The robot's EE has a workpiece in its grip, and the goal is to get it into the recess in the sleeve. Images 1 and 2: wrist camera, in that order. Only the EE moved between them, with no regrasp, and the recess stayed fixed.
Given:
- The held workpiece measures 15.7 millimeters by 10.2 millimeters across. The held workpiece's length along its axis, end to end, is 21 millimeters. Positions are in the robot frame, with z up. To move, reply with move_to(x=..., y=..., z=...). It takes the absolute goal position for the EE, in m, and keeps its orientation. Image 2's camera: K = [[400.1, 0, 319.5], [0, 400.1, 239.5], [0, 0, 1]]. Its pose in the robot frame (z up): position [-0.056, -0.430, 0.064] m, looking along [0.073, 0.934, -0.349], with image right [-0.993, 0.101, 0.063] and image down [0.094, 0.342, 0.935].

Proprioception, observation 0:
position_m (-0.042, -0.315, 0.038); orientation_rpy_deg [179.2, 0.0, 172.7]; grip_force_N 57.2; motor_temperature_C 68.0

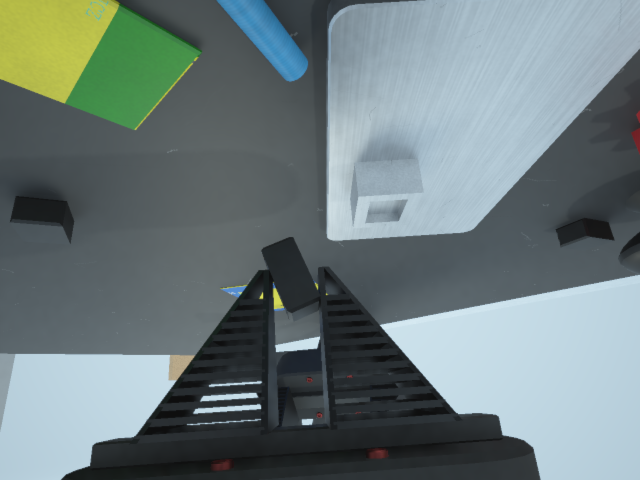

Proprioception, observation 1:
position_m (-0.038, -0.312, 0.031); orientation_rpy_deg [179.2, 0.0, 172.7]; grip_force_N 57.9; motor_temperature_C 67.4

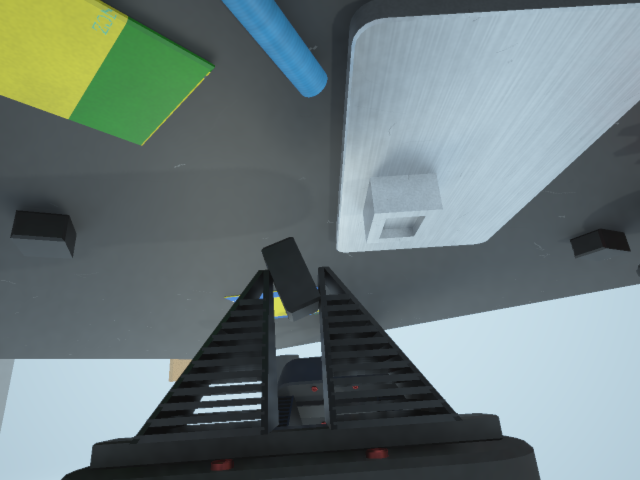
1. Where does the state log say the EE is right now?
(-0.038, -0.312, 0.031)
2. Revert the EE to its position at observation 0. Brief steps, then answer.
Now at (-0.038, -0.312, 0.031)
Move by (-0.004, -0.003, 0.007)
x: -0.038 - 0.004 = -0.042
y: -0.312 - 0.003 = -0.315
z: 0.031 + 0.007 = 0.038
=> move_to(x=-0.042, y=-0.315, z=0.038)
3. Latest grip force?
57.9 N
